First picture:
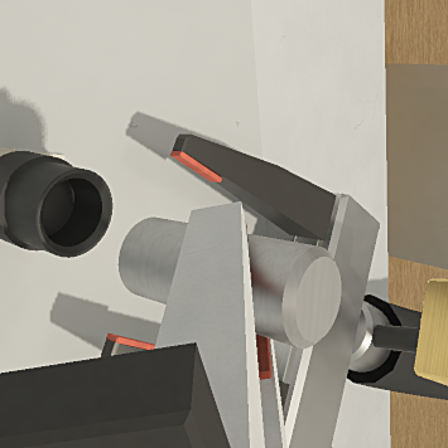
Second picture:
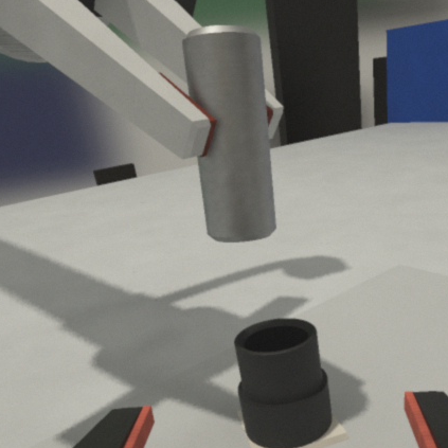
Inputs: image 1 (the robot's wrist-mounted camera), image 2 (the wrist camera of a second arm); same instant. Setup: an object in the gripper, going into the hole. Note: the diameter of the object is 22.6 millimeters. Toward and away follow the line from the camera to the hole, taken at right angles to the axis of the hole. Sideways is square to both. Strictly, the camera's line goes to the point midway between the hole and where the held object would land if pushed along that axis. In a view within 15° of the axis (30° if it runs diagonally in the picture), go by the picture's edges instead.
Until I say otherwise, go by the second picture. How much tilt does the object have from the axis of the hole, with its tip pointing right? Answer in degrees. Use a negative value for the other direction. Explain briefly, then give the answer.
Tip at (242, 236)
50 mm back along its center line: (224, 67)
If it were straight, that would be at (214, 67)
The difference has a component of 9.8 px right
At about 3.44 px/mm, that's 9.8 / 3.44 = 2.8 mm
Its tail end leans asin(2.8 / 50) = 3° that way, so its tip points left
Answer: -3
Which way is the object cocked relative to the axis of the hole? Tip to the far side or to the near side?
near side
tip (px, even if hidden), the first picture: (145, 255)
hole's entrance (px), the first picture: (77, 213)
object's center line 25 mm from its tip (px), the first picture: (208, 270)
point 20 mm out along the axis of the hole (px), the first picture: (114, 224)
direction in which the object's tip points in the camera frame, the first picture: [-0.75, -0.04, 0.66]
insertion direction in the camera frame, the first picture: [-0.76, -0.10, 0.64]
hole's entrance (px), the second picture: (275, 334)
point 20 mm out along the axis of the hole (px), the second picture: (267, 281)
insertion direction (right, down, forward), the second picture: [0.12, 0.92, 0.37]
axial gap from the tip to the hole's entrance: 36.8 mm
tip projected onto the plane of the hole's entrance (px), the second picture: (259, 337)
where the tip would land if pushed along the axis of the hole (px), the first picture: (72, 230)
